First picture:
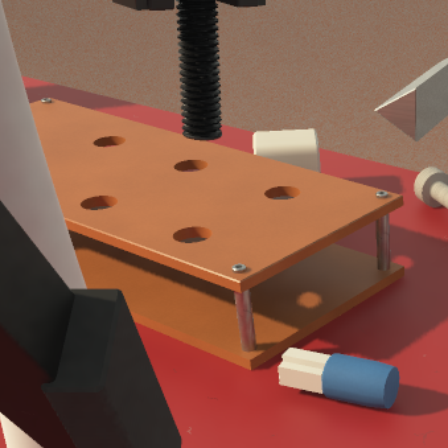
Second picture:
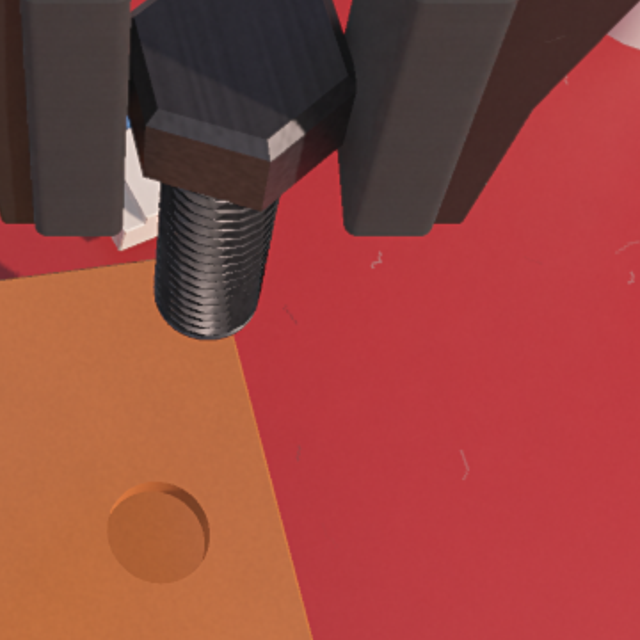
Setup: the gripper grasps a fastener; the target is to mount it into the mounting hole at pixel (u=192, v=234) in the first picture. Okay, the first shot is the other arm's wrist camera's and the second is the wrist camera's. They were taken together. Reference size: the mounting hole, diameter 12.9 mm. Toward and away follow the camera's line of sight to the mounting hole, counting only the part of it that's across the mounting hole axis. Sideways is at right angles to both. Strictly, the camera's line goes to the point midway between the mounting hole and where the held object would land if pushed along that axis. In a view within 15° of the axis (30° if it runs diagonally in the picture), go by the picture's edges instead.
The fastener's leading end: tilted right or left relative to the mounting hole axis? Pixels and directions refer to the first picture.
Left
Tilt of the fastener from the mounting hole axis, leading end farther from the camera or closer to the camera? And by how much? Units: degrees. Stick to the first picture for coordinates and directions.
3 deg closer
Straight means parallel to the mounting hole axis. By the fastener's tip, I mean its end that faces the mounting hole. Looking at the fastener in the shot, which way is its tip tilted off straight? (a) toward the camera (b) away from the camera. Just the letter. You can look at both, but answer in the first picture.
a
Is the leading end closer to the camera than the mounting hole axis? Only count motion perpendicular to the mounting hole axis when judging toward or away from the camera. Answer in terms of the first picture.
Yes
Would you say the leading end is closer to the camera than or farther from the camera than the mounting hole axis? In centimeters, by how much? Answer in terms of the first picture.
1.36 cm closer
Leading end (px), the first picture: (202, 135)
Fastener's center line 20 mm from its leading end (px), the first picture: (199, 64)
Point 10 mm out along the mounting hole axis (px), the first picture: (187, 205)
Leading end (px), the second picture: (206, 293)
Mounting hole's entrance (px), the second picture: (158, 531)
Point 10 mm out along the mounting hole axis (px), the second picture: (171, 506)
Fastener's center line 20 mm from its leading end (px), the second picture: (217, 208)
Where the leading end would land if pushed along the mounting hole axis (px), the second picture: (156, 413)
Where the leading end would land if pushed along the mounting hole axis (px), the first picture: (218, 249)
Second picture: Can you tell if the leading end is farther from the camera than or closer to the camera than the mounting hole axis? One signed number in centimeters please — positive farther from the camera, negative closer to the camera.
1.42
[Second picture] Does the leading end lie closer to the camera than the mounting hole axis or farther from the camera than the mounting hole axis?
Farther
